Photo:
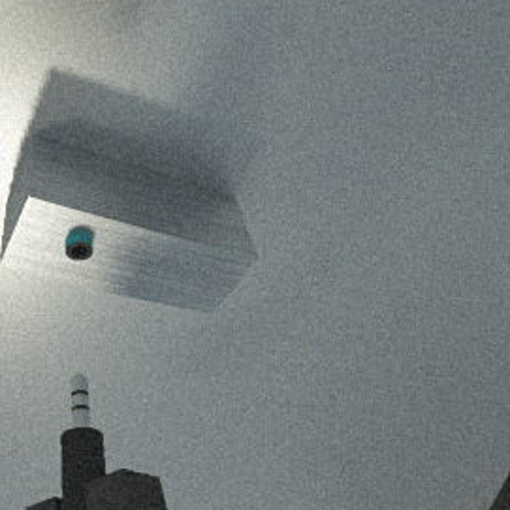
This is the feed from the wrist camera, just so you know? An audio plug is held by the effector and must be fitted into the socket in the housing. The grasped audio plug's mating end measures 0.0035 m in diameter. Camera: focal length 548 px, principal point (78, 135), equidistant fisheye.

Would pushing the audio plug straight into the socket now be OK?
No. Shift the audio plug 1.2 mm to the right and 3.2 mm nearer to the camera. Then slide it straight in.
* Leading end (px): (79, 377)
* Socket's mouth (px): (79, 251)
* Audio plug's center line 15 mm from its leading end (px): (82, 440)
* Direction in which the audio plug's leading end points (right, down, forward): [-0.04, -0.53, 0.84]
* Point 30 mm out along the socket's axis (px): (83, 352)
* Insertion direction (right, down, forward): [-0.03, -0.54, 0.84]
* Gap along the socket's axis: 34.1 mm
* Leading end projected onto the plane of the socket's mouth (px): (74, 260)
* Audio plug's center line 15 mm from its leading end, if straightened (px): (81, 441)
